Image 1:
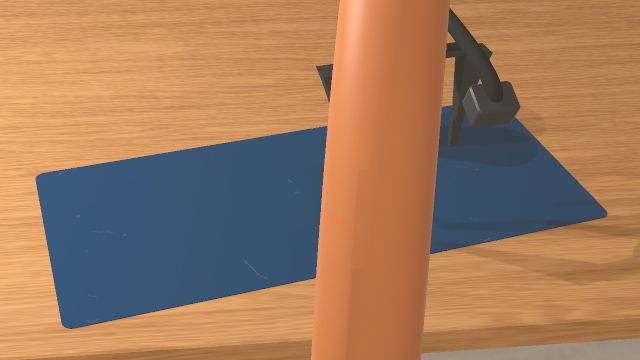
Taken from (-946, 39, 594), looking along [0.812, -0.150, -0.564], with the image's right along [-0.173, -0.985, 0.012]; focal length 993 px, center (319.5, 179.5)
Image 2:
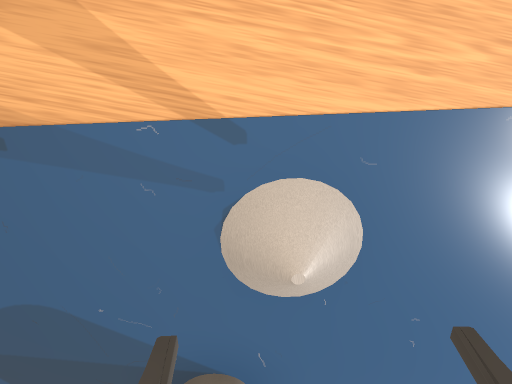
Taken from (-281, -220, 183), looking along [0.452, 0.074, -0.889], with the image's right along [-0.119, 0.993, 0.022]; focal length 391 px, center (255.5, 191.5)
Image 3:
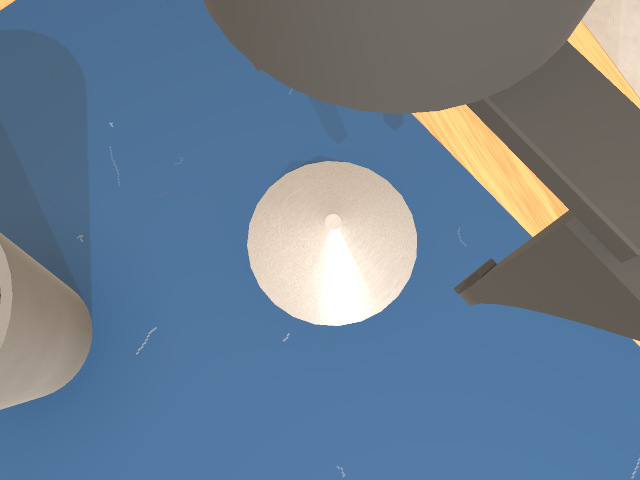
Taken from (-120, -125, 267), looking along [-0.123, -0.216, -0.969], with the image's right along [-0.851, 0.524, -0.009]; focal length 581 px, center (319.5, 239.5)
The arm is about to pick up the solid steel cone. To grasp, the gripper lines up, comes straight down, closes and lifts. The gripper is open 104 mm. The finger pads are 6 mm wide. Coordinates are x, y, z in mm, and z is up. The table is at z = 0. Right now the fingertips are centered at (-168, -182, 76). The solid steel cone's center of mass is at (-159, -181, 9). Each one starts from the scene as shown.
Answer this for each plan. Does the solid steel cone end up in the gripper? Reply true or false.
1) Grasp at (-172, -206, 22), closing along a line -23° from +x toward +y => false
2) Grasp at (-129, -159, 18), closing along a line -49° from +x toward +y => false
